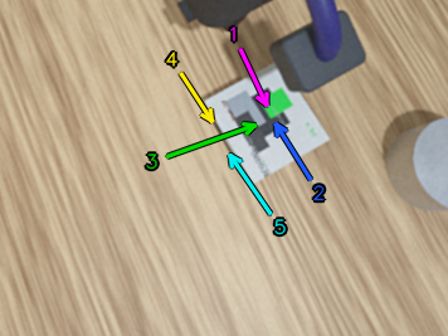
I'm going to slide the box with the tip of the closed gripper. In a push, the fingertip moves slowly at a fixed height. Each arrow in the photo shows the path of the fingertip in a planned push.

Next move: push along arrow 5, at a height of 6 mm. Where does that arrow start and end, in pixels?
From (270, 213) to (230, 155)

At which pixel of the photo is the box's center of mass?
(263, 122)

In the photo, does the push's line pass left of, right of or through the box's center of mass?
Left of it

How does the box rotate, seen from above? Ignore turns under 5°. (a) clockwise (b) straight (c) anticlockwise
a
